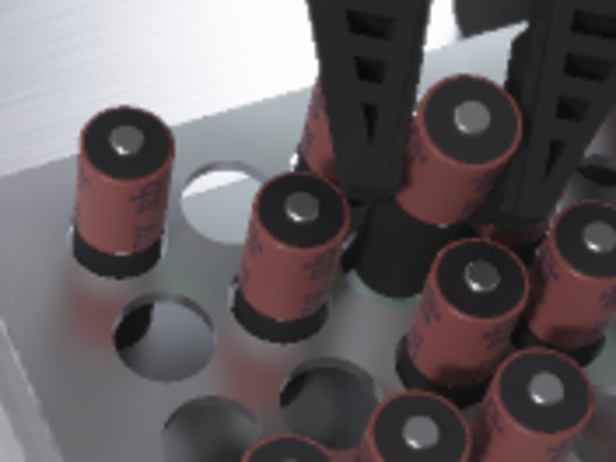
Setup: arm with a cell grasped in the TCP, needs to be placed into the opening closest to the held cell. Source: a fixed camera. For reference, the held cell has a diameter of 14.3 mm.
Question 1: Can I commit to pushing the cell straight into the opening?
No. Tilt the cell's rear end 4.5° left and 9.4° to the far side, pivoting on its tip. Then push it straight in.
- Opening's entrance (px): [391, 263]
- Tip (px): [394, 257]
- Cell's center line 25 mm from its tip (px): [429, 194]
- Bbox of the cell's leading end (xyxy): [350, 215, 439, 299]
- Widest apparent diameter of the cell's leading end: 91 px
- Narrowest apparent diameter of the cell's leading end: 81 px
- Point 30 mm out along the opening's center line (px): [426, 154]
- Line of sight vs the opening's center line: 33.7°
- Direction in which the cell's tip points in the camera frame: [-0.10, 0.35, 0.93]
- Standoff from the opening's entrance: 1.3 mm
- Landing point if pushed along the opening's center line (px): [393, 261]
